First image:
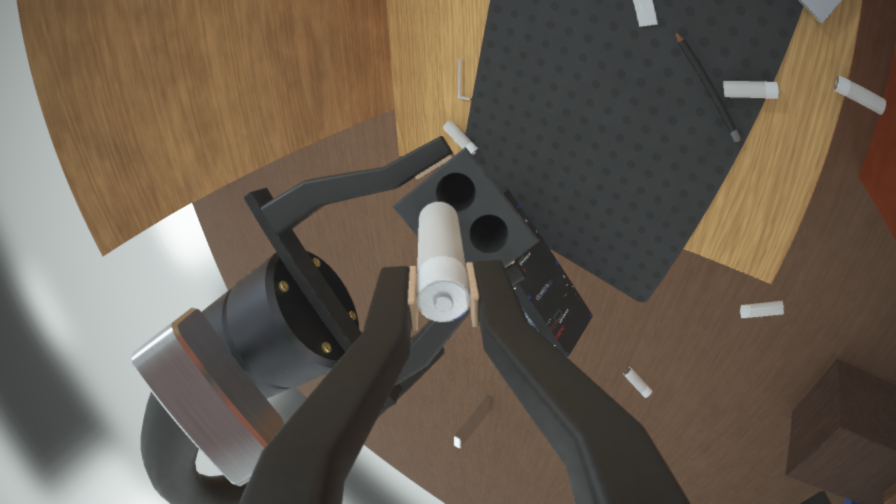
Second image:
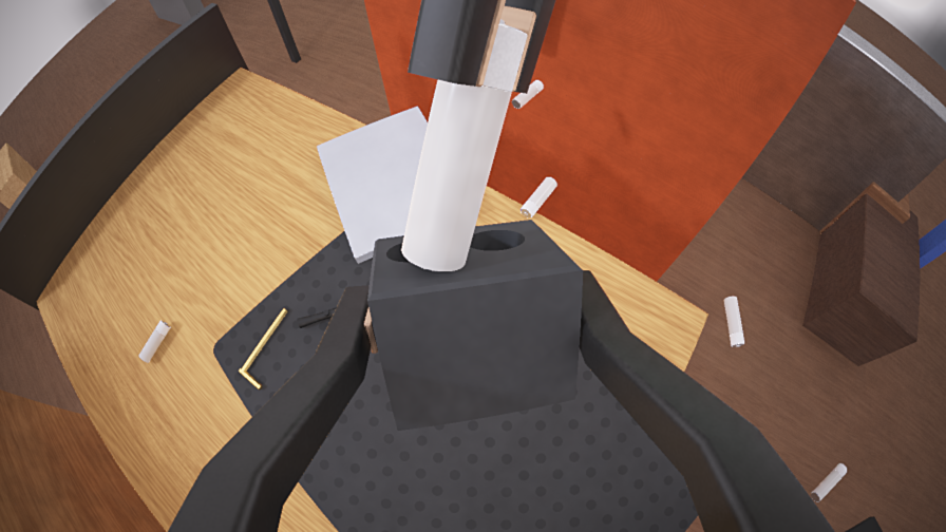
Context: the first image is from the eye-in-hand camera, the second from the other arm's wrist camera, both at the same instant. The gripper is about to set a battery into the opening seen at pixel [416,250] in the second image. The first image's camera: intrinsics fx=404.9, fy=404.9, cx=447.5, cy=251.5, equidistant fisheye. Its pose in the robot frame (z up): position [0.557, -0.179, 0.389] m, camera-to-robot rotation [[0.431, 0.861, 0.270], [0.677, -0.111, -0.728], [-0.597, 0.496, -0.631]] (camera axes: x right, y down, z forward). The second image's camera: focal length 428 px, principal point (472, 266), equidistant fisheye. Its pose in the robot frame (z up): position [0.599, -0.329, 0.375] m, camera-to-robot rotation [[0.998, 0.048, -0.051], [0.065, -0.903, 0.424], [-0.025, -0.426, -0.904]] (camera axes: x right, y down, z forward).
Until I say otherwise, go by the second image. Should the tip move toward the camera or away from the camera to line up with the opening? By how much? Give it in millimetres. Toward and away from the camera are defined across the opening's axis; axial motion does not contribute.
Away, 11.0 mm
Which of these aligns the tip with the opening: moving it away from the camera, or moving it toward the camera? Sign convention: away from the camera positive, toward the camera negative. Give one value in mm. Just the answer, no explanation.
11.0
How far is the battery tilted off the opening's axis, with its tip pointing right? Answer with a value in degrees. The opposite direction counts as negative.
-17.3
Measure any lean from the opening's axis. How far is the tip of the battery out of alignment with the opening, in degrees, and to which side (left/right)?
17.3 degrees, left
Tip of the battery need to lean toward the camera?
Yes
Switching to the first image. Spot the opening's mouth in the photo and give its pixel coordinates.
(455, 192)
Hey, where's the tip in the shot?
(438, 219)
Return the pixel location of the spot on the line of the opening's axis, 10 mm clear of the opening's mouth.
(454, 194)
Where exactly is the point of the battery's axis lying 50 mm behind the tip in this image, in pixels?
(443, 302)
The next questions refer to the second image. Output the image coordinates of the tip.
(433, 256)
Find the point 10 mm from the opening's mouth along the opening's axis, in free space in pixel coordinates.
(411, 211)
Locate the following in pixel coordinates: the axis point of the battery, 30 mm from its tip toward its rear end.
(465, 122)
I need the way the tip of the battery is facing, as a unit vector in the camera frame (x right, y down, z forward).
[-0.24, 0.86, 0.45]
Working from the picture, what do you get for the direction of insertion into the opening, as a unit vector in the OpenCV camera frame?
[0.07, 0.91, 0.40]
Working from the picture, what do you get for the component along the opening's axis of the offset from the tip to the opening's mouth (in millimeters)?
2.2 mm
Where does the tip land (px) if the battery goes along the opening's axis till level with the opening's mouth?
(434, 265)
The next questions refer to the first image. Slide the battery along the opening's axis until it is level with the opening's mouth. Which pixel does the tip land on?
(438, 218)
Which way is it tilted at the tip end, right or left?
left
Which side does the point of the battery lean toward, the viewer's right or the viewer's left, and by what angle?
The viewer's left, 5.5°
